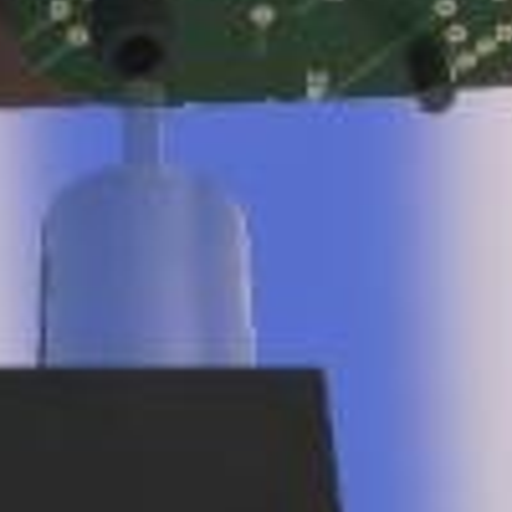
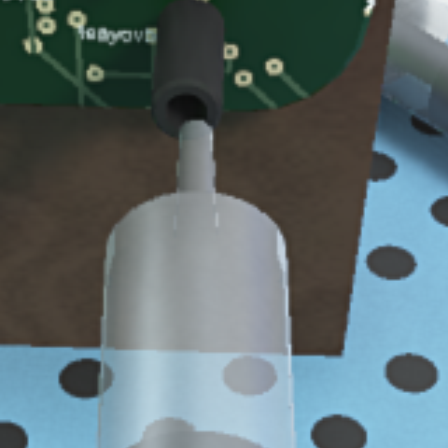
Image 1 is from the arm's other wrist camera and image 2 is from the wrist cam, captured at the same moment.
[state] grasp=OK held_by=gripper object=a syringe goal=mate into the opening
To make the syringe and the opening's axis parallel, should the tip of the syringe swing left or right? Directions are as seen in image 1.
Left
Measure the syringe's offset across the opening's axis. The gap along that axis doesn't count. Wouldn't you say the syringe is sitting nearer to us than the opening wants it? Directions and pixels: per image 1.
No
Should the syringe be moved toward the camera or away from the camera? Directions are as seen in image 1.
toward the camera
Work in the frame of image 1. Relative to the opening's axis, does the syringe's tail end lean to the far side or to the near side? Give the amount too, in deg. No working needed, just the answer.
1.2 degrees to the far side
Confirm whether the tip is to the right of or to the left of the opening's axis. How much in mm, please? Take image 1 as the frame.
0.0 mm
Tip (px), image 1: (142, 92)
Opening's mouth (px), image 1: (136, 56)
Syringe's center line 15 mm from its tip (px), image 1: (143, 235)
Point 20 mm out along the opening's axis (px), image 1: (161, 239)
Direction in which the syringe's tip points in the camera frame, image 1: [0.00, -0.85, 0.53]
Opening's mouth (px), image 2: (186, 112)
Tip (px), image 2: (196, 132)
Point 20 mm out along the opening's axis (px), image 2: (177, 262)
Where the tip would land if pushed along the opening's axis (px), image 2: (197, 111)
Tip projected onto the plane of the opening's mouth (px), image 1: (138, 66)
